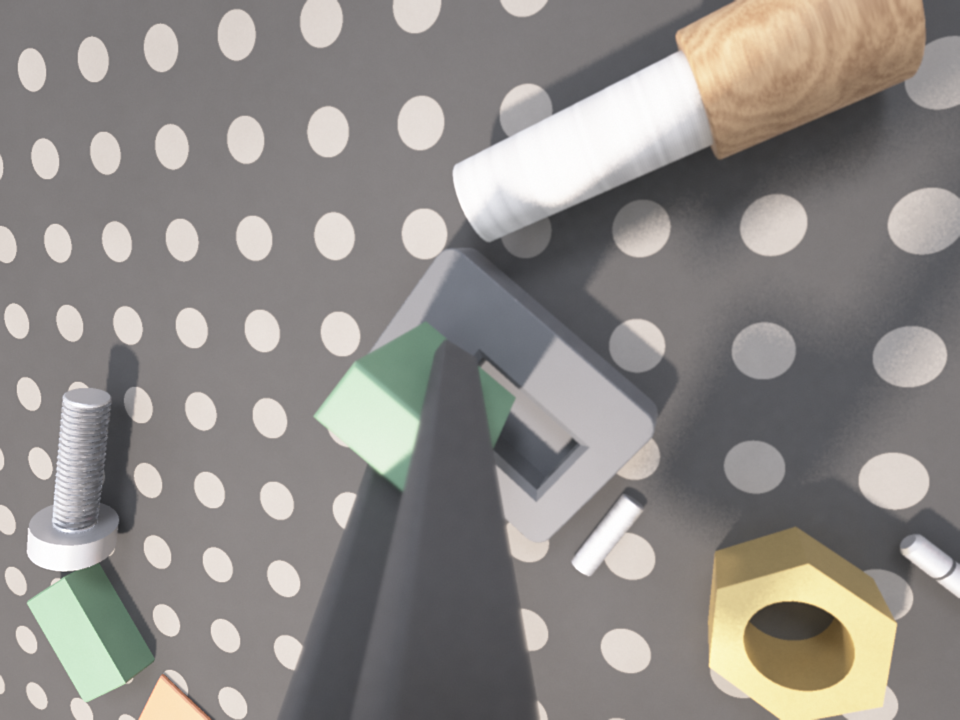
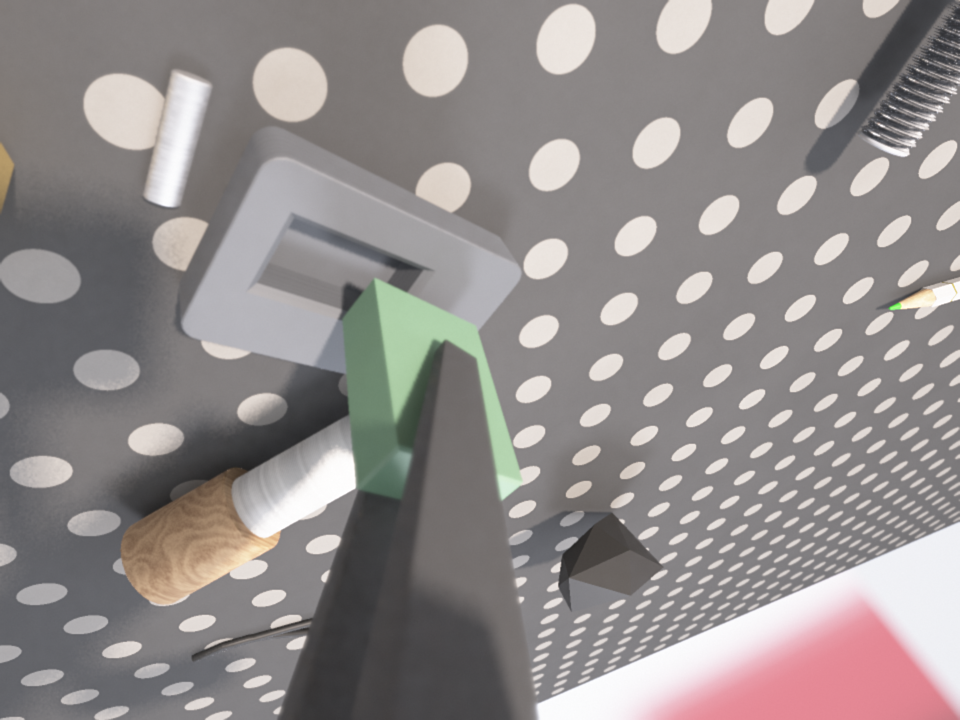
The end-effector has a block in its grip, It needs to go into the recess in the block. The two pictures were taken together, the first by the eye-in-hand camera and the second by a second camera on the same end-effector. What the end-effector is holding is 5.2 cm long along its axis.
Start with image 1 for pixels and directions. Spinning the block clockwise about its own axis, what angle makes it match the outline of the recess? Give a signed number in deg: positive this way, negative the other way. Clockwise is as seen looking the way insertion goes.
-1.0
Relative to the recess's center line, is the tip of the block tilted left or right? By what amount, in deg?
left, 9.0 degrees
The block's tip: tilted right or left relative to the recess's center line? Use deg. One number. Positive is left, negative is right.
9.0
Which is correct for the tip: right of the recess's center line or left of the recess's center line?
left
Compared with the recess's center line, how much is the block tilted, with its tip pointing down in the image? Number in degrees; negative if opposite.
-1.3
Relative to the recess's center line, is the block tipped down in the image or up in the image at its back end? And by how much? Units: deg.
down, 1.3 degrees
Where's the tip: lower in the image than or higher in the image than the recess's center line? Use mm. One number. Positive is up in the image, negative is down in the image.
13.7
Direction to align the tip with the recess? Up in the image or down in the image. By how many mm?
down, 13.7 mm
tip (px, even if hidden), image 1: [454, 378]
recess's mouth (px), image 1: [507, 426]
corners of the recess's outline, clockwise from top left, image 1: [480, 358], [579, 447], [535, 493], [441, 406]
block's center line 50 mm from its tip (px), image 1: [398, 440]
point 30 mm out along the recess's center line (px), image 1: [470, 462]
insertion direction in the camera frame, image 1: [0.35, -0.19, 0.92]
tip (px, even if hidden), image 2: [411, 320]
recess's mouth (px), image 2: [346, 281]
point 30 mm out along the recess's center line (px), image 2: [376, 365]
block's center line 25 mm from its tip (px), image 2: [424, 390]
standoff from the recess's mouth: 5.0 mm
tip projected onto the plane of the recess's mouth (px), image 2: [405, 308]
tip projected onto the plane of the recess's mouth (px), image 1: [461, 375]
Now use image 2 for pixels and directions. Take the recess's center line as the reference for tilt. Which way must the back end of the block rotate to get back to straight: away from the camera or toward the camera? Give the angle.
Away from the camera, 2.9°
